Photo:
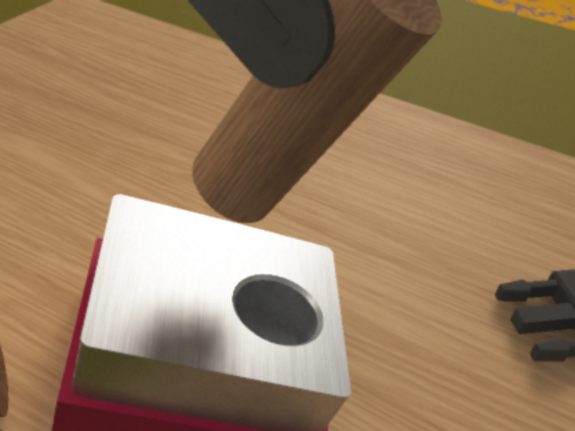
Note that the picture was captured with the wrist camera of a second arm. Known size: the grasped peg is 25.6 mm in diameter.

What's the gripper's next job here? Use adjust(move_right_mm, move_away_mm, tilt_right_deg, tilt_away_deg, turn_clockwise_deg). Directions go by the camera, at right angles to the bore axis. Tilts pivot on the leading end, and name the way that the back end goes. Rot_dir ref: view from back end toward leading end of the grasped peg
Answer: adjust(26.0, -14.9, -15, 8, 0)
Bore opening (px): (278, 308)
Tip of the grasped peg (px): (233, 184)
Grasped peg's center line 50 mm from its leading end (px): (338, 53)
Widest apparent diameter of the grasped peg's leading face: 91 px
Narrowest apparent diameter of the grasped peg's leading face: 60 px
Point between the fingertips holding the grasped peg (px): (345, 64)
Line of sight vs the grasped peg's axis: 48°
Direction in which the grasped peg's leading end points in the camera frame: [-0.50, 0.42, 0.76]
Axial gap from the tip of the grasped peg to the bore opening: 23 mm
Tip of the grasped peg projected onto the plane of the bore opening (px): (211, 244)
